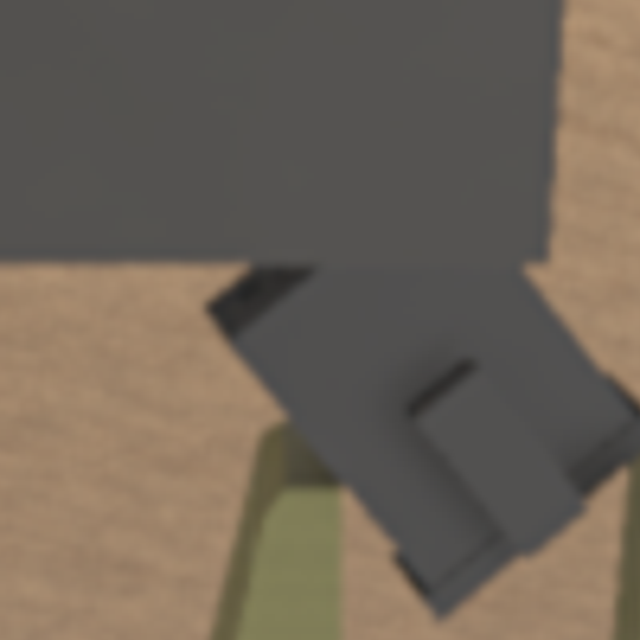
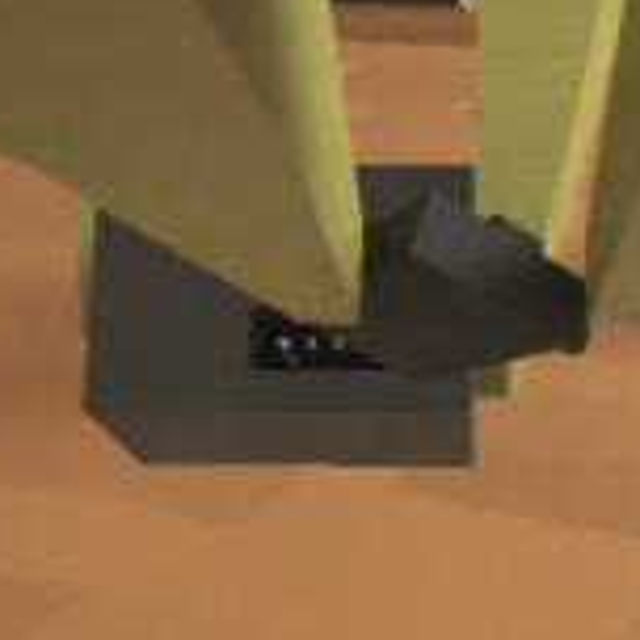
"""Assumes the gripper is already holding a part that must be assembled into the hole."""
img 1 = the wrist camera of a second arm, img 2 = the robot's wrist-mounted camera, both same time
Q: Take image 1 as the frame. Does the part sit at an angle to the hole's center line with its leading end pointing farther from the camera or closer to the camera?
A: Closer
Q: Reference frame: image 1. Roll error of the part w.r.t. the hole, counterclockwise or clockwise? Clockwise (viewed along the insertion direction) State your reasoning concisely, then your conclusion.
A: Across its leading end, its midline runs from (211,322) to (427,145)
Matched to the hole, that would run from (204,300) to (437,166)
So it's rolled about 19° clockwise
Answer: Clockwise
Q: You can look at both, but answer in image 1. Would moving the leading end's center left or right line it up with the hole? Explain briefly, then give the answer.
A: Leading end at (319,234), hole at (287,100)
Gap along the axis ≈ 8.5 mm
Pushed straight in, it lands at (322,98)
Its miss has a component of 35.3 px right
Scale that way ≈ 18.4 px/mm
Offset = 35.3 / 18.4 = 1.9 mm
Answer: Left
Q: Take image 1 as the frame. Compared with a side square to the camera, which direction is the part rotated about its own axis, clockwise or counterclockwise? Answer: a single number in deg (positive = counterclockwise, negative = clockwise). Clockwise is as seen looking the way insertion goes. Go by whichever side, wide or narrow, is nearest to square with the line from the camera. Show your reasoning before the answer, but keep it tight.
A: Across its leading end, its midline runs from (211,322) to (427,145)
Square to the camera, that would run from (210,321) to (428,146)
So it's rolled about 1° clockwise
Answer: -1
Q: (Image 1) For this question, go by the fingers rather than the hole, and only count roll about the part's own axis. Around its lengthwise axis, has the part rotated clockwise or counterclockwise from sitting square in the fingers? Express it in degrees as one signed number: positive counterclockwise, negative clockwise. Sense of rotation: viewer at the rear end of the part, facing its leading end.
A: -20
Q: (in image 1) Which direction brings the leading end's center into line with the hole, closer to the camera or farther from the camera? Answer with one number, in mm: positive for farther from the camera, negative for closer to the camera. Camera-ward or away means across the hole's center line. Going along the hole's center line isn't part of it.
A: -0.2
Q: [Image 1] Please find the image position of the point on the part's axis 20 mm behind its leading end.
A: (508,472)
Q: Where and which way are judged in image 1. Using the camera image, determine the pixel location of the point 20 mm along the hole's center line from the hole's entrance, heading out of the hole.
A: (282,408)
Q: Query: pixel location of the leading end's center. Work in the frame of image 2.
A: (354,319)
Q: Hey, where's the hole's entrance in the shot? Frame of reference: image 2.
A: (338,339)
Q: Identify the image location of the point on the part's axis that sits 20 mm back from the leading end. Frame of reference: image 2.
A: (487,278)
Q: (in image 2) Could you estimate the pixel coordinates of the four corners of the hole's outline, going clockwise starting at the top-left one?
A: (249,307), (428,309), (427,371), (247,369)
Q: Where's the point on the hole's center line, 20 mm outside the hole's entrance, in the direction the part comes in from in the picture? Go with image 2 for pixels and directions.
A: (321,283)
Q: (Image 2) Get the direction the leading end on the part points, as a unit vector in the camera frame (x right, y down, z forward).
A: [-0.57, 0.19, 0.80]
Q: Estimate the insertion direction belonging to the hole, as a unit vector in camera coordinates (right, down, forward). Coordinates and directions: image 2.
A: [-0.01, 0.27, 0.96]
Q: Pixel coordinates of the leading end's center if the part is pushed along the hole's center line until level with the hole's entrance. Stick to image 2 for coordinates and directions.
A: (359,341)
